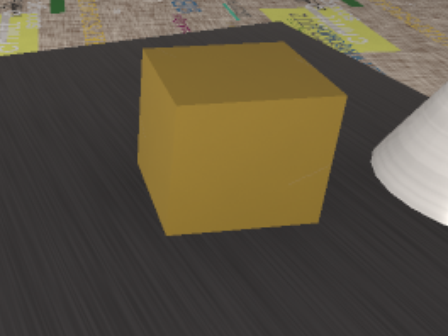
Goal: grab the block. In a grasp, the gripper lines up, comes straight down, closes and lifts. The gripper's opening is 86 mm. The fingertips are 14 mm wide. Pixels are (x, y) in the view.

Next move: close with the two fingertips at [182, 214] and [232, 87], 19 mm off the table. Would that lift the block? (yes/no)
yes
